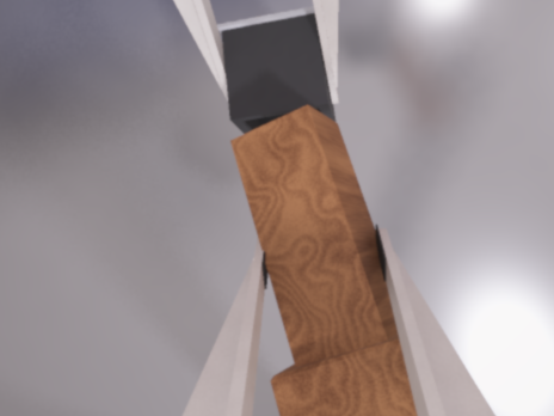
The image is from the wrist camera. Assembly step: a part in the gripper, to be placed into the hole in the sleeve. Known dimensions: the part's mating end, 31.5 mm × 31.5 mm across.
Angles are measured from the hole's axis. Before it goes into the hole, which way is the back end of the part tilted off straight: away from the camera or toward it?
The back end is tilted 2.6° toward the camera.

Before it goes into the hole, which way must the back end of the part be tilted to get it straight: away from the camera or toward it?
The back end must be tilted 2.6° away from the camera.

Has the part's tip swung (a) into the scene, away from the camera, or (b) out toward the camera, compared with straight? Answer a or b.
a

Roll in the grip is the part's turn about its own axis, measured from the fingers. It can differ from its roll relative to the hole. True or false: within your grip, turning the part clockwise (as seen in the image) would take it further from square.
False

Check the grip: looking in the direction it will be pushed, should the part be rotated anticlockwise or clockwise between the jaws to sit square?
It should be rotated clockwise between the jaws.

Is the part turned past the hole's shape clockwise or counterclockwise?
counterclockwise

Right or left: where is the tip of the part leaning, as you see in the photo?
left

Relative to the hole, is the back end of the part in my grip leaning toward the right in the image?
Yes

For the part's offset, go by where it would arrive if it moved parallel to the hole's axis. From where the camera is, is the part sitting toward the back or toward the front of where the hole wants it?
front

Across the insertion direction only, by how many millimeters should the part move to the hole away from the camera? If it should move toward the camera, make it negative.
+37.4 mm
